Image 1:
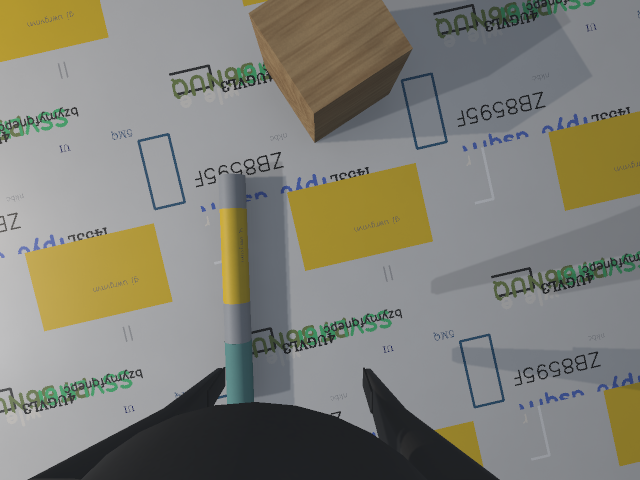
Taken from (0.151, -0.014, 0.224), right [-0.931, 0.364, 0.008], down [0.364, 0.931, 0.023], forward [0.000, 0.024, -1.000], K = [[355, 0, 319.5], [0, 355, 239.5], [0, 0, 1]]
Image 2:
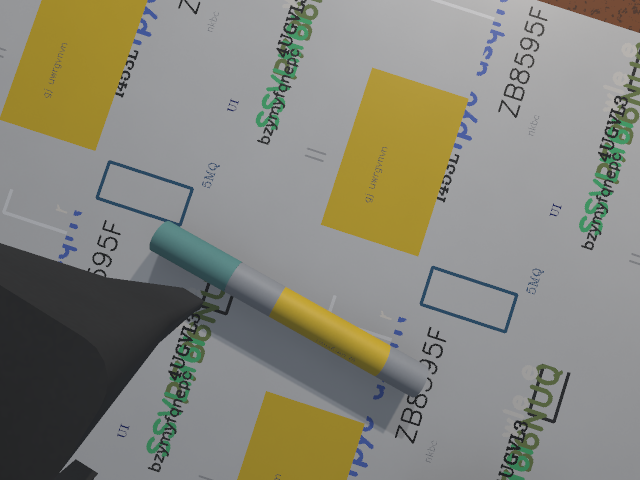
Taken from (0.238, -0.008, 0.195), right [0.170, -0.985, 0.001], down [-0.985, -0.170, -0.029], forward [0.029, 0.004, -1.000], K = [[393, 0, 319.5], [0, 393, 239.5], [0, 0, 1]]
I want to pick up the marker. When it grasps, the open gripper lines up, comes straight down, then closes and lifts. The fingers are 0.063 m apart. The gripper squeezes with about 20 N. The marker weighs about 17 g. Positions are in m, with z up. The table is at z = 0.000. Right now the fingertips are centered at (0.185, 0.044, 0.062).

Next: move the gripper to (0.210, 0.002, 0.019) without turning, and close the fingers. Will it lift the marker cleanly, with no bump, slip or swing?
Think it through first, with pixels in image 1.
Open fingertips: (176, 295) and (285, 295)
Their height above the table: 0.019 m
Way in: clear.
Between the pads: nothing. They close 0.003 m short of it.
Answer: No.
